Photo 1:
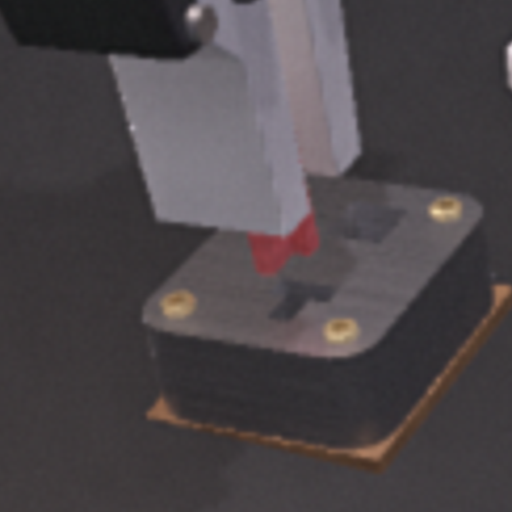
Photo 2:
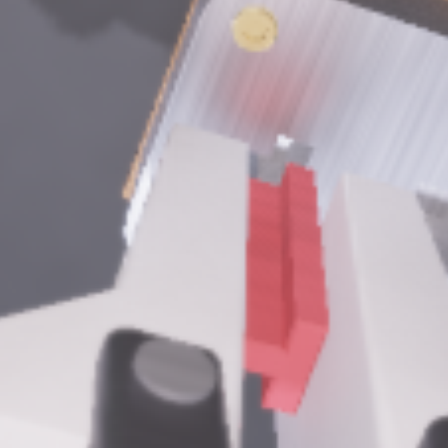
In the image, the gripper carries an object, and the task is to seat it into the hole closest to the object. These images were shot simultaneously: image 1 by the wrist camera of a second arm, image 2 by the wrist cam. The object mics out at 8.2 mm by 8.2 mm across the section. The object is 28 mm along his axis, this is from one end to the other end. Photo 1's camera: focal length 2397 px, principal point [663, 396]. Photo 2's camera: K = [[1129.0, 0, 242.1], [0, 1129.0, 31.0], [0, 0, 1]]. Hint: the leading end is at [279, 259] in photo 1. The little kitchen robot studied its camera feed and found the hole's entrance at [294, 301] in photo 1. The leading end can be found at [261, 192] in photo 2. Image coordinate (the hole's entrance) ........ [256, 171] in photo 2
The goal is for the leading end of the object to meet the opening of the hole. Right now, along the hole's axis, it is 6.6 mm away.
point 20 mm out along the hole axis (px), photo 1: [268, 176]
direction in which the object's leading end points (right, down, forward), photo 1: [0.10, 0.81, 0.58]
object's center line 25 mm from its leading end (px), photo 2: [261, 338]
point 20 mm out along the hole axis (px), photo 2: [256, 274]
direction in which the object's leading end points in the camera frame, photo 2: [0.02, -0.32, 0.95]
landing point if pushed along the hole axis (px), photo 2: [261, 163]
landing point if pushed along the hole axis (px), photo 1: [288, 299]
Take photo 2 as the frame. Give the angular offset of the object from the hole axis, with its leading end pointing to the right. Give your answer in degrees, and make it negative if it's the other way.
0
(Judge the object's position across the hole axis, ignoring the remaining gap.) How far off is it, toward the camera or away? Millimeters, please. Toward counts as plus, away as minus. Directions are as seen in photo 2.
+1.0 mm
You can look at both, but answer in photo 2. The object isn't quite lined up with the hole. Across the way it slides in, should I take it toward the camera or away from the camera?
away
